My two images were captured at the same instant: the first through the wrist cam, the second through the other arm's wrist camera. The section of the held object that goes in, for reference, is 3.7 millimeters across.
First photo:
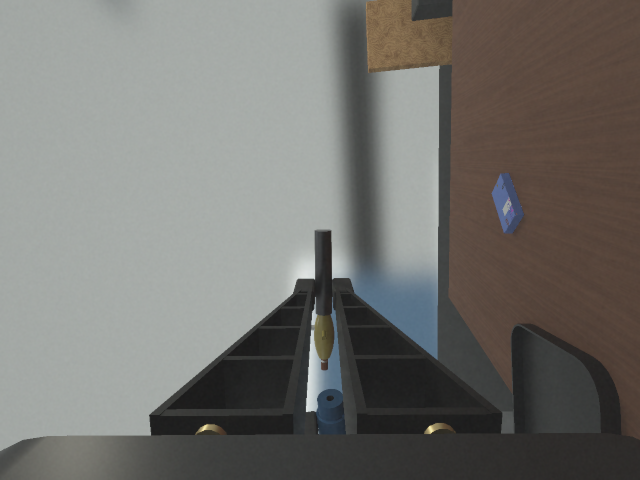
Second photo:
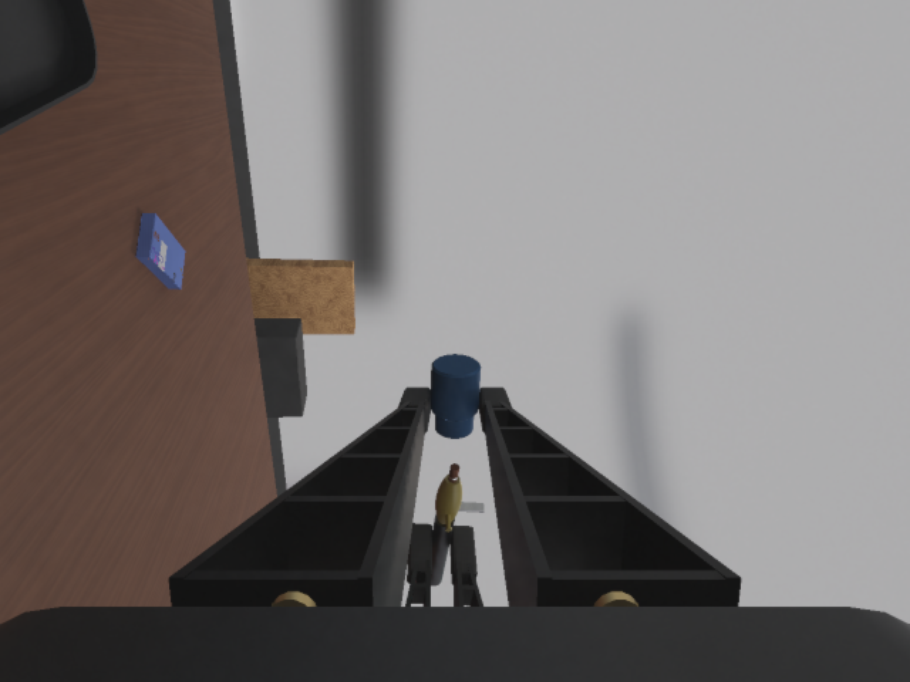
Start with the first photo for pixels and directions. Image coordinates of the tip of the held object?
(324, 368)

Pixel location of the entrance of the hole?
(330, 398)

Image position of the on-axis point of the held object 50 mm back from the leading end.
(323, 275)

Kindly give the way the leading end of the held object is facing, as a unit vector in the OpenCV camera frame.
[0.01, 0.99, 0.15]

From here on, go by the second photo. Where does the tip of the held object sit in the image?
(455, 466)

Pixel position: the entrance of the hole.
(454, 427)

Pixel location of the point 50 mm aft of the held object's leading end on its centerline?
(439, 547)

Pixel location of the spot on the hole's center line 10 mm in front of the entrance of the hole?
(453, 449)

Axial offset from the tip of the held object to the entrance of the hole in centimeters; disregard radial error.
1.84 cm

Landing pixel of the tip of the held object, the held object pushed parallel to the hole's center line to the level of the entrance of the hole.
(456, 426)

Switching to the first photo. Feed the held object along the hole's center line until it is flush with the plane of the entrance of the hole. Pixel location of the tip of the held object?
(328, 397)

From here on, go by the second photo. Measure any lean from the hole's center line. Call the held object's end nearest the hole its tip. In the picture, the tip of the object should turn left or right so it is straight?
left

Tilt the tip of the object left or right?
Left

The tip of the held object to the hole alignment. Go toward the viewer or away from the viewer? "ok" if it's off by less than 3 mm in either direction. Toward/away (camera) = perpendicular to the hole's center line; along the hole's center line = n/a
ok

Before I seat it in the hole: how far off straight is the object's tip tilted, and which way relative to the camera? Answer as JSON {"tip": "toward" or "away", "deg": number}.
{"tip": "toward", "deg": 7.2}

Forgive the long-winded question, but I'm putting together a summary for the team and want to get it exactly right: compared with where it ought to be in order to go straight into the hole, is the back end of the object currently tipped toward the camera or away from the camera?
Away
